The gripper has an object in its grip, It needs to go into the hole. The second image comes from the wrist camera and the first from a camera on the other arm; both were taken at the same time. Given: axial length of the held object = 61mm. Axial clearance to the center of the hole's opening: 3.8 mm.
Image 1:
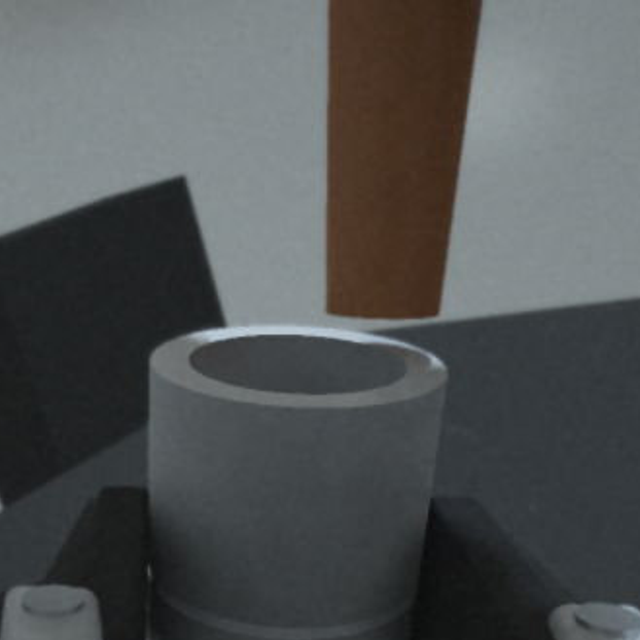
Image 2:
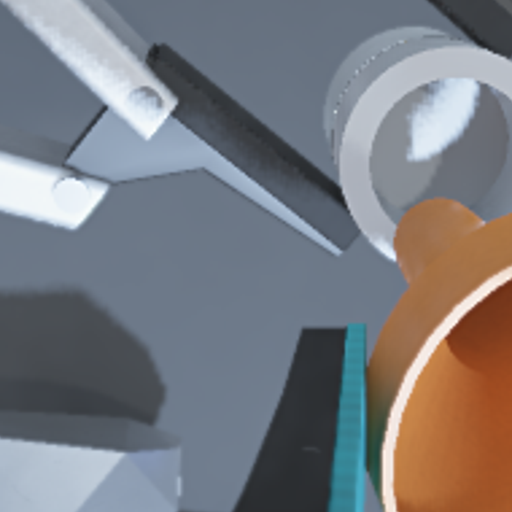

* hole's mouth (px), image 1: (296, 361)
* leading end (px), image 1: (381, 313)
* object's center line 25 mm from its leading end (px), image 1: (402, 25)
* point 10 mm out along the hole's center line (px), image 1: (304, 253)
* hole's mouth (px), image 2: (453, 163)
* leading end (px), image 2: (437, 241)
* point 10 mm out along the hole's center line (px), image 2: (465, 176)
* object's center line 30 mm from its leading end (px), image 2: (504, 324)
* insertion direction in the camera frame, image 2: [-0.08, -0.28, 0.96]
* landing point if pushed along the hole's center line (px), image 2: (433, 235)
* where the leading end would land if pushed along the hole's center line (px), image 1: (377, 352)

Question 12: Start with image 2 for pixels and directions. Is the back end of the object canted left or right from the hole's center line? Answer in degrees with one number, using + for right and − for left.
6

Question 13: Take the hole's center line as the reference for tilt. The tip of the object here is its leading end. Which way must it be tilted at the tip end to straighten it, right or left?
right

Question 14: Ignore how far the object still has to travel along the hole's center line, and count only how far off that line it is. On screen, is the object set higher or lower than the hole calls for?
lower

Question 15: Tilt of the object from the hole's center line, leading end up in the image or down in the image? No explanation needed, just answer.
up

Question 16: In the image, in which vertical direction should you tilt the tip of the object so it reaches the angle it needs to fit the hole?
Down

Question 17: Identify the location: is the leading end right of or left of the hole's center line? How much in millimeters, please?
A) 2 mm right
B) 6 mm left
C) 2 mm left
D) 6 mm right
C
